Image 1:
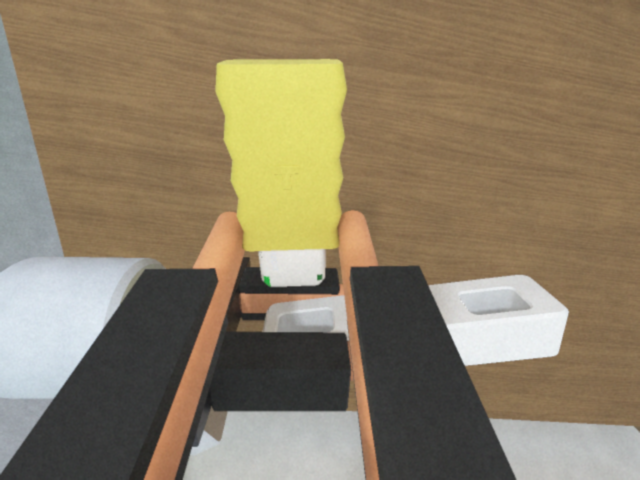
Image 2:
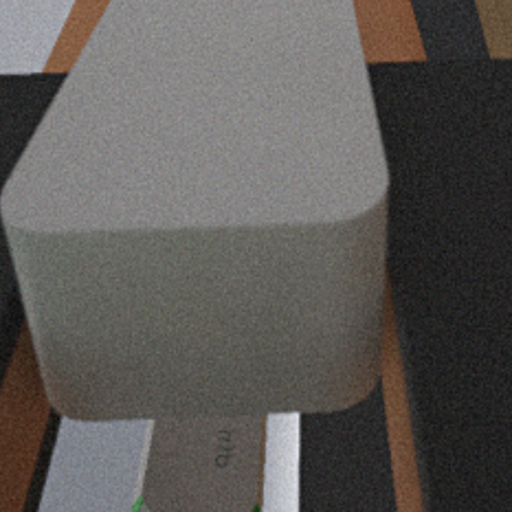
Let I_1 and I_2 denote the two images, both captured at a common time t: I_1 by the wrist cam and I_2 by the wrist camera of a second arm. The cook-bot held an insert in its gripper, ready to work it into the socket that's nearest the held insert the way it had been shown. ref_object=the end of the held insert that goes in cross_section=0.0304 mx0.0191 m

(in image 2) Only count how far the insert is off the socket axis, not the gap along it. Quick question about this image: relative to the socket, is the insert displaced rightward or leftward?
It's displaced leftward.

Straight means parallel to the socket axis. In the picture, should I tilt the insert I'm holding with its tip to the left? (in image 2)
Yes

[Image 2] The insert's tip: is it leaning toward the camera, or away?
toward

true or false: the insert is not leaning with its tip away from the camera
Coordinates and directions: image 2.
true
